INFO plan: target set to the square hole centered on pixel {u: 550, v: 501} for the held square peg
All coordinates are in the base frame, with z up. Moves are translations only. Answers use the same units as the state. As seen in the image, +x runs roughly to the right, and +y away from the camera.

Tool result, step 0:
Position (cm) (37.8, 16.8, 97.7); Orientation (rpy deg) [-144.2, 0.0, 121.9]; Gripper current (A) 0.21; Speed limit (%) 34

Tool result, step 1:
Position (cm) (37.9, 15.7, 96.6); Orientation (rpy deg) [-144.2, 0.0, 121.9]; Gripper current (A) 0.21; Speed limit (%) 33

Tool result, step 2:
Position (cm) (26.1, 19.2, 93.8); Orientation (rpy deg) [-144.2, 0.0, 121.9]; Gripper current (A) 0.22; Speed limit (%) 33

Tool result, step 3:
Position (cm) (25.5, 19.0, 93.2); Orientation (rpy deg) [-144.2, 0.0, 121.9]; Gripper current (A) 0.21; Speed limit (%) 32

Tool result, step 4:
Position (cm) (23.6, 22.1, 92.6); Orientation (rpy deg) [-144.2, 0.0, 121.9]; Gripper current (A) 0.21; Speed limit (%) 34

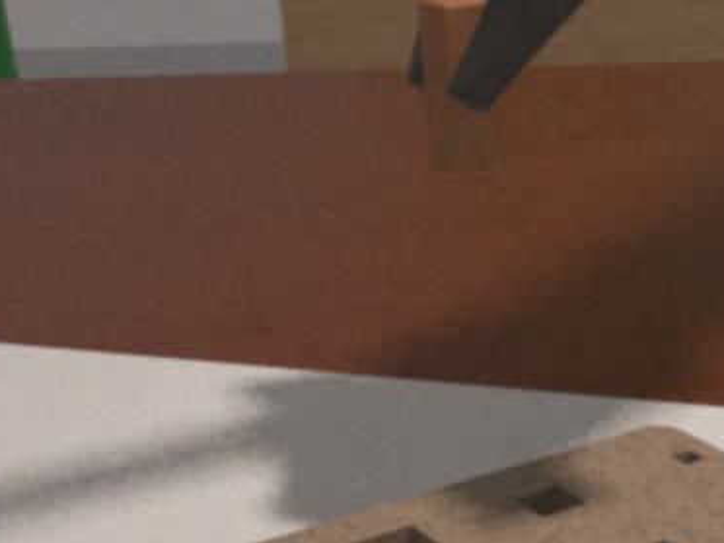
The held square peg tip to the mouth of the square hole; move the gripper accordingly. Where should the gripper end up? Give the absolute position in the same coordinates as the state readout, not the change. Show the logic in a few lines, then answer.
Now at (23.6, 22.1, 92.6)
Move by (1.5, -2.3, -6.2)
x: 23.6 + 1.5 = 25.1
y: 22.1 - 2.3 = 19.8
z: 92.6 - 6.2 = 86.4
So: (25.1, 19.8, 86.4)

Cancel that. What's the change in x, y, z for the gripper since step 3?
(-1.9, 3.1, -0.6)

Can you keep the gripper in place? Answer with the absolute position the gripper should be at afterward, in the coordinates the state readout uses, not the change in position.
(23.6, 22.1, 92.6)
